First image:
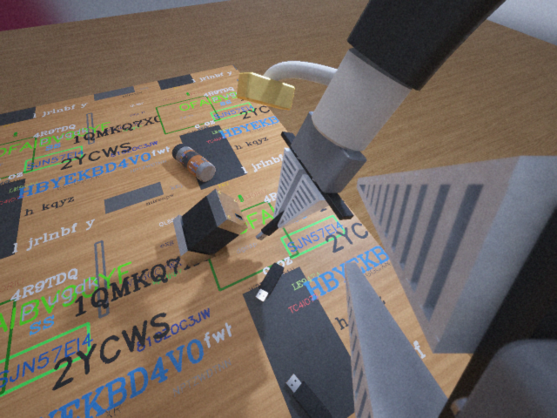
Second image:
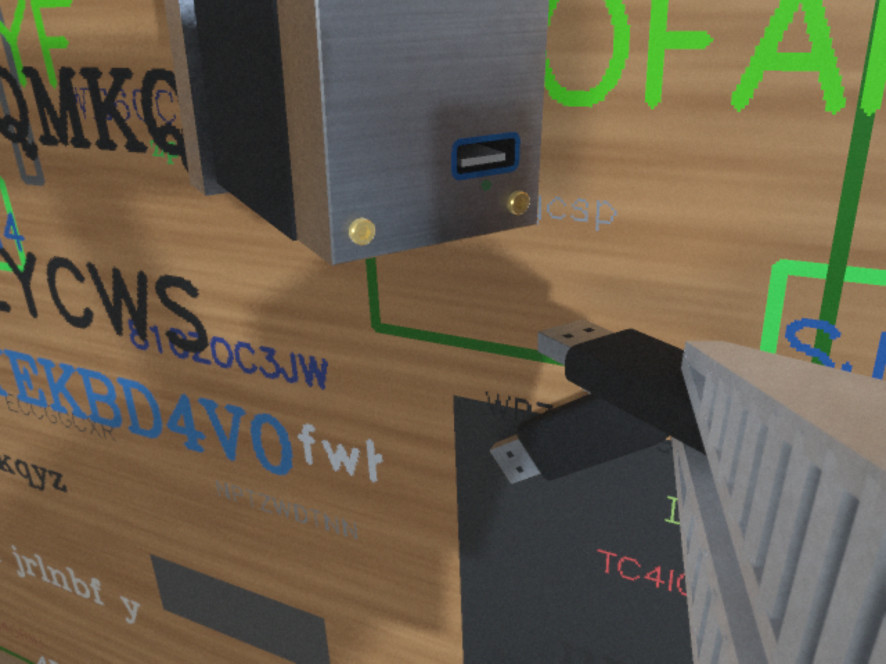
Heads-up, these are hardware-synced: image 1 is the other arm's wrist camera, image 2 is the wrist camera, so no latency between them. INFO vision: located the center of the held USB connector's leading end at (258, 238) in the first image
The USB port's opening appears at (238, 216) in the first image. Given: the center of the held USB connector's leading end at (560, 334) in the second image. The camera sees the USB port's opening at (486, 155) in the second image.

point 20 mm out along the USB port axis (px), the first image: (249, 208)
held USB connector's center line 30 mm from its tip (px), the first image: (275, 224)
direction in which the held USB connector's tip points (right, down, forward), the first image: [-0.74, 0.64, 0.20]
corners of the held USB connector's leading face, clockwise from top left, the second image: (536, 331), (582, 318), (582, 338), (536, 351)
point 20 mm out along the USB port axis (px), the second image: (555, 180)
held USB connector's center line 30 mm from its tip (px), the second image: (670, 387)
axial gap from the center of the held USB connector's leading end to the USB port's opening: 7 mm
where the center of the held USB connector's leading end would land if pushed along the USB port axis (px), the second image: (539, 322)
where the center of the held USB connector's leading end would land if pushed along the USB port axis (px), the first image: (254, 241)

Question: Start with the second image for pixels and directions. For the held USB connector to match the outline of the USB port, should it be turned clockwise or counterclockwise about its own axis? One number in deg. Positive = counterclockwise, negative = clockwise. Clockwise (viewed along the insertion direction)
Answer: 0

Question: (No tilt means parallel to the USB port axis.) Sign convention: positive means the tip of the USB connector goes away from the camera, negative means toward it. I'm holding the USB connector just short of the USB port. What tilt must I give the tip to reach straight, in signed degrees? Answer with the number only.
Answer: -2

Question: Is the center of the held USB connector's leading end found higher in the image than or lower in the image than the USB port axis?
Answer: lower

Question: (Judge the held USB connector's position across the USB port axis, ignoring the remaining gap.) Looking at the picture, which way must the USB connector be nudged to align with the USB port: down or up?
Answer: Up

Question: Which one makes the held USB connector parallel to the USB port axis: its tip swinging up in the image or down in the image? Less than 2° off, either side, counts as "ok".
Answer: up

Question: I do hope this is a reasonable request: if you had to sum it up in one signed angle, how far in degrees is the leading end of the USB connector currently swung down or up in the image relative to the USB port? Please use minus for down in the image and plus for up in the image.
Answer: -4°

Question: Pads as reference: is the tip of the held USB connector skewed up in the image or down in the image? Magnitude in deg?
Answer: down, 5°

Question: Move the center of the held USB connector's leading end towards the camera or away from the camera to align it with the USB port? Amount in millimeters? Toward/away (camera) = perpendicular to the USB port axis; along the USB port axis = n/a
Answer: towards, 32 mm

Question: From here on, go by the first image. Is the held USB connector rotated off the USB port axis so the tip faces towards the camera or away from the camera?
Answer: towards

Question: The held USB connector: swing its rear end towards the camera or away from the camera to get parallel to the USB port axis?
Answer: towards
